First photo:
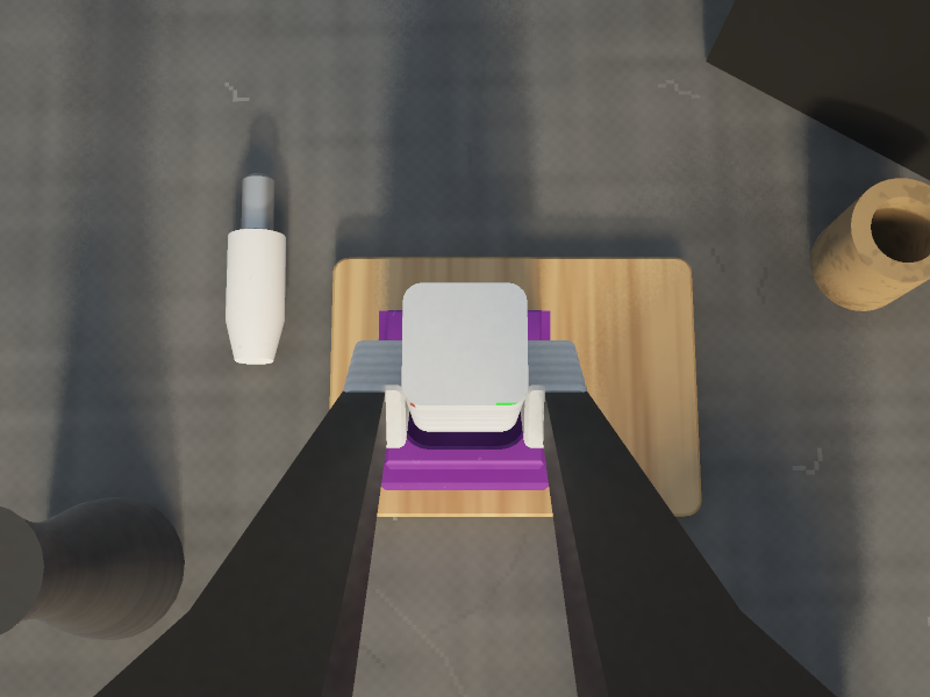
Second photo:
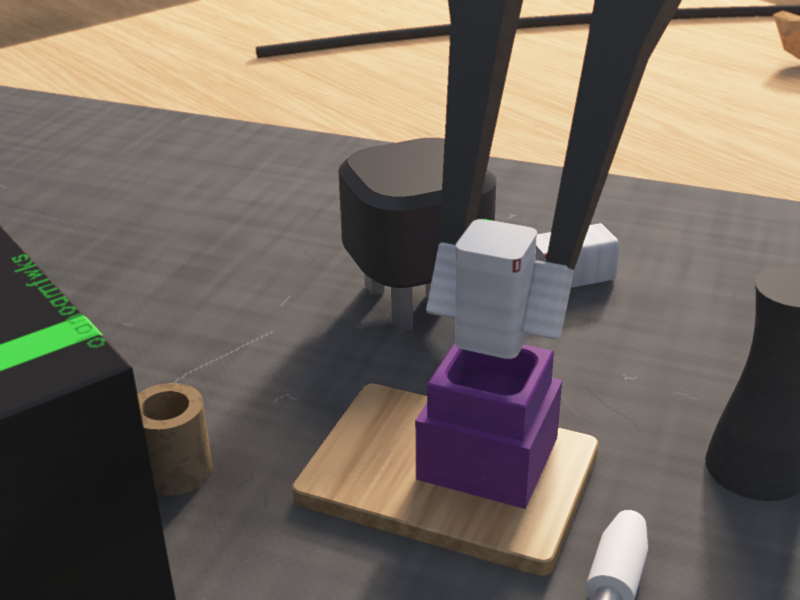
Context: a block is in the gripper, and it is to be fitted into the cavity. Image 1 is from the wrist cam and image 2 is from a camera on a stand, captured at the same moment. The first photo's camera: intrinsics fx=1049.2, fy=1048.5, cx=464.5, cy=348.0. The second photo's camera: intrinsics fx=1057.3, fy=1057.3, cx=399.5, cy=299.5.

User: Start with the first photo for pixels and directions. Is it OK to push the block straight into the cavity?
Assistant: Yes. It's lined up and straight, so guide it straight in.
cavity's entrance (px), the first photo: (464, 385)
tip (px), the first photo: (465, 379)
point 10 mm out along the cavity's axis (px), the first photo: (464, 373)
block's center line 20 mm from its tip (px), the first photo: (465, 350)
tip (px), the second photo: (493, 336)
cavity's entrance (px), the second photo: (491, 366)
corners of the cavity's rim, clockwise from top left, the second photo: (468, 338), (540, 353), (517, 397), (441, 379)
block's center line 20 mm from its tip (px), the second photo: (496, 256)
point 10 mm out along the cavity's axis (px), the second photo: (493, 328)
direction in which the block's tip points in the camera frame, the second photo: [0.02, 0.84, 0.54]
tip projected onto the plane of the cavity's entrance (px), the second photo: (492, 365)
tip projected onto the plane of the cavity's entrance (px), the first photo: (465, 388)
